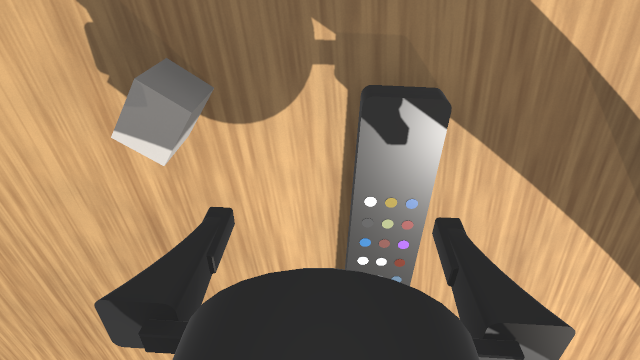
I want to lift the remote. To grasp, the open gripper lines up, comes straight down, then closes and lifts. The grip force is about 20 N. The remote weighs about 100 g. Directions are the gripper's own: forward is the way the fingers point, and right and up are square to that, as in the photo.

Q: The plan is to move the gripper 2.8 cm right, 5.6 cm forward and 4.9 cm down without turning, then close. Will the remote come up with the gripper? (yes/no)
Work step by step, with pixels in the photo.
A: Open fingertips: (307, 224) and (446, 230)
Their height above the table: 0.9 cm
Way in: clear.
The fingers overlap it by 0.9 cm from their tips.
Width at the pads: 4.3 cm
Once gripped, the pads press on it head-on.
Weight: about 100 g
Center of mass: (385, 219), 0.7 cm horizontally from the middle of where it's gripped
The pads can hold that.
Answer: yes

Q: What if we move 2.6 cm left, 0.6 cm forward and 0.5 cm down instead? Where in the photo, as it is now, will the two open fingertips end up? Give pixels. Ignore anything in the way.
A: (185, 215) and (372, 223)

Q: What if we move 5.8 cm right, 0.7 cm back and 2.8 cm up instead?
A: (370, 178) and (607, 188)
